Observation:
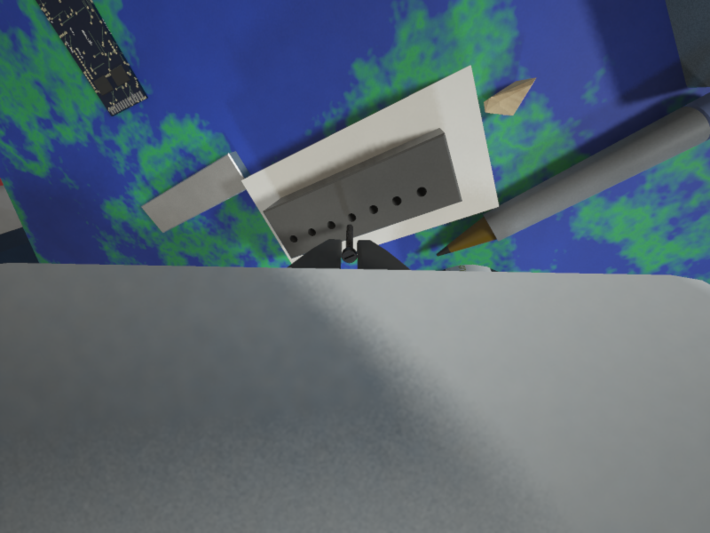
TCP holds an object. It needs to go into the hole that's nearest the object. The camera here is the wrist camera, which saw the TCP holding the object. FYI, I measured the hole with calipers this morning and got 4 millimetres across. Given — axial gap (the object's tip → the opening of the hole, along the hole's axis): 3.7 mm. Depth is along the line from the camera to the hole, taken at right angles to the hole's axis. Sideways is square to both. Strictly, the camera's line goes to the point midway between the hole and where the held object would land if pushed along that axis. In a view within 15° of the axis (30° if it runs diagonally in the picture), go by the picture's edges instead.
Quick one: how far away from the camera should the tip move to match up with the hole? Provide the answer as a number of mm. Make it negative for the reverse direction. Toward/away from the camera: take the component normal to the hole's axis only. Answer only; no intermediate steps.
-2.7

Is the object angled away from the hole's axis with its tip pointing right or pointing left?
Left

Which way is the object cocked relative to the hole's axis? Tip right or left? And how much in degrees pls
Left, 10°

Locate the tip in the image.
(349, 227)

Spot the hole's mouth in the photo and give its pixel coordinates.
(351, 217)

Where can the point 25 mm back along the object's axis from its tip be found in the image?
(349, 256)

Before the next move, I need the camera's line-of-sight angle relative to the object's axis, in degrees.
24°

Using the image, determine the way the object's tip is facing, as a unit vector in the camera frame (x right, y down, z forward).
[-0.01, -0.54, 0.84]

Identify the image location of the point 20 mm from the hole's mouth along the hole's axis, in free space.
(341, 236)

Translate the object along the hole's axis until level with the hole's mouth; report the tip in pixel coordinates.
(351, 223)

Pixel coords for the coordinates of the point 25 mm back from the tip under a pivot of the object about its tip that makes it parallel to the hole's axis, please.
(336, 254)
